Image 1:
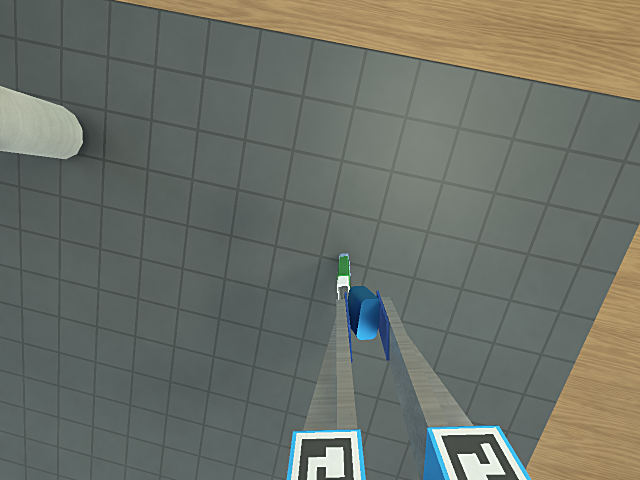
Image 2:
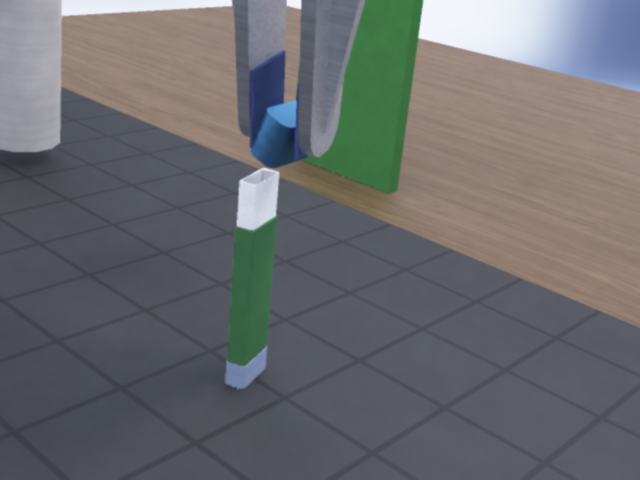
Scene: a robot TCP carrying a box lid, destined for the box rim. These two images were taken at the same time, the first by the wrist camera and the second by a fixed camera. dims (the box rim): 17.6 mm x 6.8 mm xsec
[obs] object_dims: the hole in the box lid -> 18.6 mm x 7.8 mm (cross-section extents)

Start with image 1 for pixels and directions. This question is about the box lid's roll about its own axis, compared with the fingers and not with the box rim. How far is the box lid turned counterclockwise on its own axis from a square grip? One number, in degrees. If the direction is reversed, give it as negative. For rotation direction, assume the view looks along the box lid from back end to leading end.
-11
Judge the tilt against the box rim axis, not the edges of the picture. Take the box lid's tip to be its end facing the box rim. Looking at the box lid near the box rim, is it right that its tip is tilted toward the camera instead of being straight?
Yes
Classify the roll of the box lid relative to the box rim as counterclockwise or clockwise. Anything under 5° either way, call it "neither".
clockwise
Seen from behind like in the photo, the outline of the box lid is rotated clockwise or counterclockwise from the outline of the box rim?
clockwise
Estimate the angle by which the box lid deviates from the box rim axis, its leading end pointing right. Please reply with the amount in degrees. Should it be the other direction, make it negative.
-21
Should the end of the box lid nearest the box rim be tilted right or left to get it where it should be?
right
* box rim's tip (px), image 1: x=344, y=298
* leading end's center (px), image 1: x=356, y=304
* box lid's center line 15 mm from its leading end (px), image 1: x=367, y=317
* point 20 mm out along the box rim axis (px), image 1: x=343, y=313
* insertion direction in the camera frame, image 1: [0.09, -0.18, 0.98]
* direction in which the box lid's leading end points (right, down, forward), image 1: [-0.27, -0.23, 0.94]
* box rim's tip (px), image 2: x=259, y=176
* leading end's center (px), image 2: x=279, y=153
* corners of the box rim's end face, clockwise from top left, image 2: x=238, y=181, x=263, y=168, x=280, y=172, x=256, y=185
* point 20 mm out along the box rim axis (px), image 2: x=263, y=120
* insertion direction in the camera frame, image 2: [-0.09, 0.91, 0.40]
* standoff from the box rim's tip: 9.7 mm
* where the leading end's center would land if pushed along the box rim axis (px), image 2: x=277, y=181
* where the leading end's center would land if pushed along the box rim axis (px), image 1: x=355, y=297
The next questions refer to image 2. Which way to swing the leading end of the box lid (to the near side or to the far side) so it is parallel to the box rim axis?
near side
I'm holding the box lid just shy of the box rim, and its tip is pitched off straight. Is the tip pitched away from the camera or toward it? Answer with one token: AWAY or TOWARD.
AWAY
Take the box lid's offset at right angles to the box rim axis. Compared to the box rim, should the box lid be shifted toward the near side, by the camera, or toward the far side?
Toward the far side, 3.0 mm.
